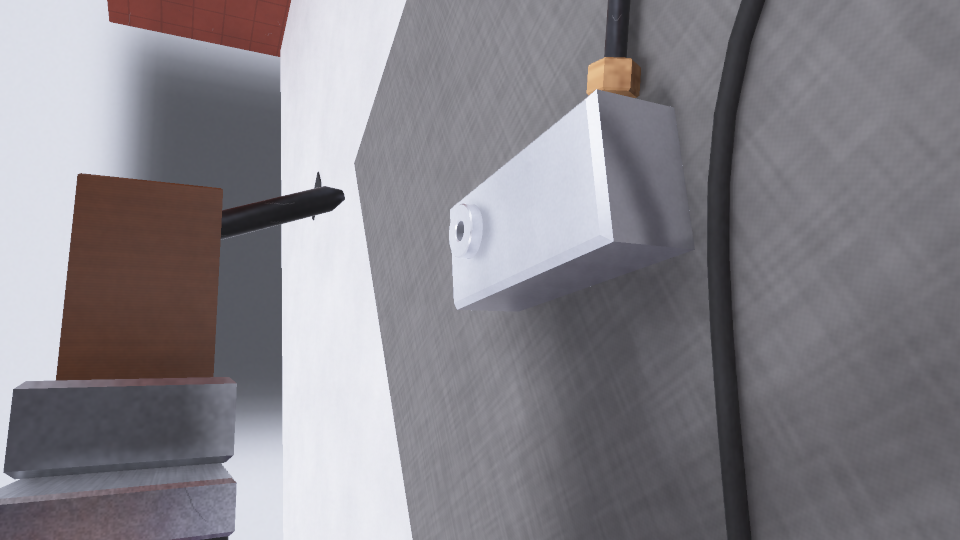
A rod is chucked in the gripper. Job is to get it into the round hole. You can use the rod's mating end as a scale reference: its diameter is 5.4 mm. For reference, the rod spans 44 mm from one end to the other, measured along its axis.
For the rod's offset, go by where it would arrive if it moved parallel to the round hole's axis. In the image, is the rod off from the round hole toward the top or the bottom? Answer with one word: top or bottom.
top
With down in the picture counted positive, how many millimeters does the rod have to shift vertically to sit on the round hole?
6 mm
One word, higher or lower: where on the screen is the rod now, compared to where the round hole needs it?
higher
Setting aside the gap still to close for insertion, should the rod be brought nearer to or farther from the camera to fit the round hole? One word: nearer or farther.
farther
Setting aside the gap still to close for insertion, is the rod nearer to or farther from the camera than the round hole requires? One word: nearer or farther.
nearer
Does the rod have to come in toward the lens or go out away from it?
out
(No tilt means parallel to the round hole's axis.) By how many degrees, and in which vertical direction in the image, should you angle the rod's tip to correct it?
20° down
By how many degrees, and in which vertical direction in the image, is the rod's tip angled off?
20° up
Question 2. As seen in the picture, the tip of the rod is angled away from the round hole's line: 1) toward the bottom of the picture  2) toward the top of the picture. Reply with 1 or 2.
2
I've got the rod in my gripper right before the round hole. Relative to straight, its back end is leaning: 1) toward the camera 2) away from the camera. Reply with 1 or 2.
1
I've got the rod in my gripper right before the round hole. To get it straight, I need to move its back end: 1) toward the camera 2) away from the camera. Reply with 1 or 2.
2
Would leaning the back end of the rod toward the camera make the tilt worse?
Yes
